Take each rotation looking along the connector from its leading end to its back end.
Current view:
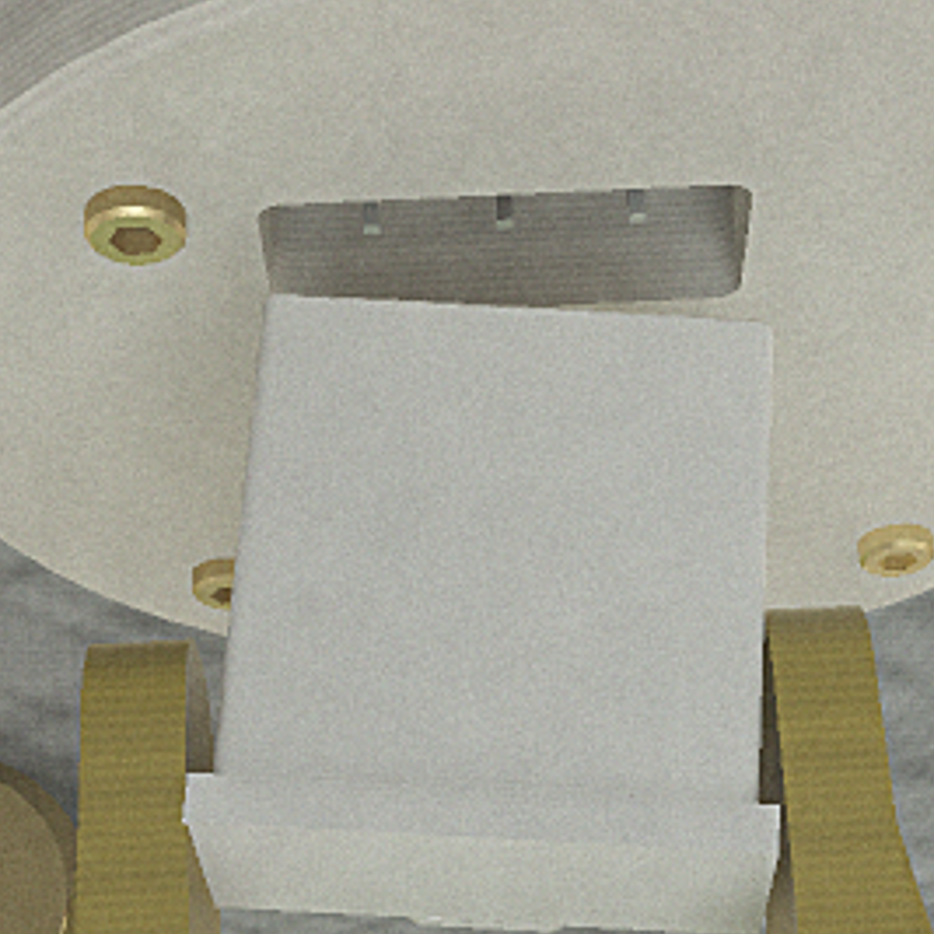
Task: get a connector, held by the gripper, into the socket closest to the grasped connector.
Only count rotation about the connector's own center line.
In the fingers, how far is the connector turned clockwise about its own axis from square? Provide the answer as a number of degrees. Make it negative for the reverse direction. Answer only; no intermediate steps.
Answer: 0
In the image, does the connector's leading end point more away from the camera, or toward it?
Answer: Away
